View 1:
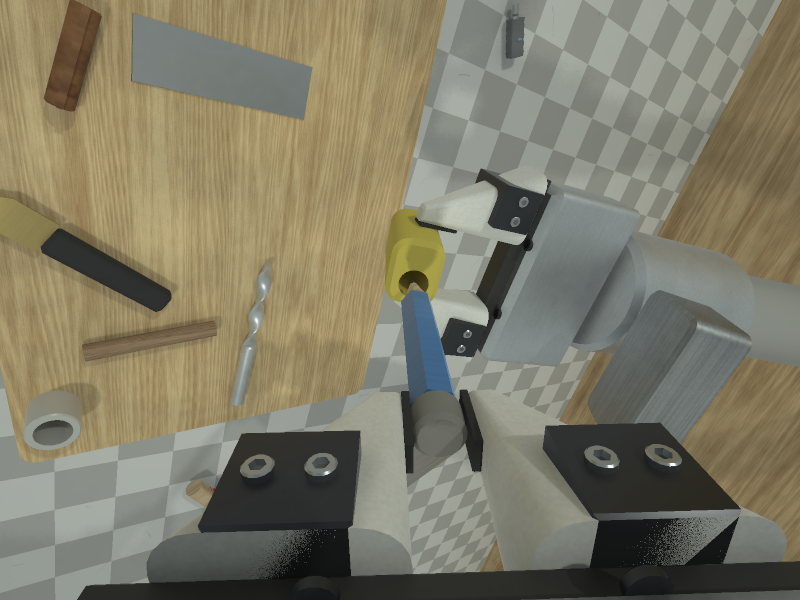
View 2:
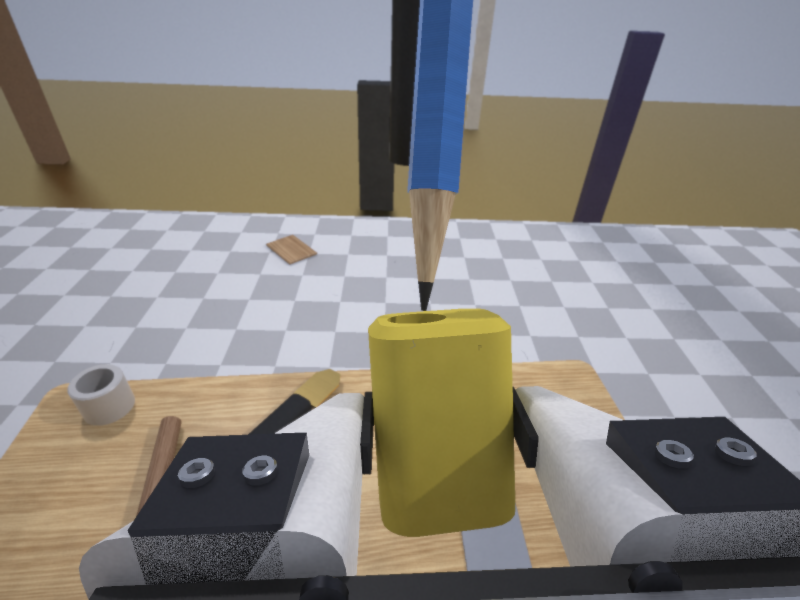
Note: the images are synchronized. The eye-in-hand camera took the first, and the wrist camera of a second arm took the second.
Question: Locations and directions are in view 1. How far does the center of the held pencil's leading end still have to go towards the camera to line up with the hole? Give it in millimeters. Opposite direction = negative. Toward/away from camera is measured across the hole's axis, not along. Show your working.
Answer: View 1: leading end at (412, 281), hole at (413, 284)
View 2: leading end at (423, 310), hole at (416, 318)
Let g be the gap along the axis, d the offset away from view 1's camera, and s the offset to the right in view 1
s ≈ -0.2 mm
In view 1 it looks -1.0 mm out along the axis: 0.44 g + 0.9 d = -1.0
In view 2 it looks 1.5 mm out along the axis: 0.99 g - 0.07 d - 0.15 s = 1.5
Solving: g = 1.4 mm, d = -1.8 mm
Answer: -1.8
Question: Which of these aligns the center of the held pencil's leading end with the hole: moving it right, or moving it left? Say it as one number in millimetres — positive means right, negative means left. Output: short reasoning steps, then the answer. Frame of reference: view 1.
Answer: Leading end at (412, 281), hole at (413, 284)
Gap along the axis ≈ 1.3 mm
Pushed straight in, it lands at (412, 280)
Its miss has a component of 0.6 px left
Scale that way ≈ 2.62 px/mm
Offset = 0.6 / 2.62 = 0.2 mm
Answer: 0.2
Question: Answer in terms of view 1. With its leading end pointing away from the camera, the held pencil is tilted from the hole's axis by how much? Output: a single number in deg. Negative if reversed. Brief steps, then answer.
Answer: If it were straight, the held pencil would be seen about 26° from end-on
It's seen about 19° from end-on
Its rear end leans 26 - 19 = 7° closer to the camera, so its leading end points farther from the camera
Answer: 7
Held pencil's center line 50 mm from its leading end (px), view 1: (422, 339)
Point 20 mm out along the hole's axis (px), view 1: (416, 309)
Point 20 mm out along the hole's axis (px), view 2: (411, 215)
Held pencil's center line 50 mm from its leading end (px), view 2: (442, 47)
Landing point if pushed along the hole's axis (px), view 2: (424, 317)
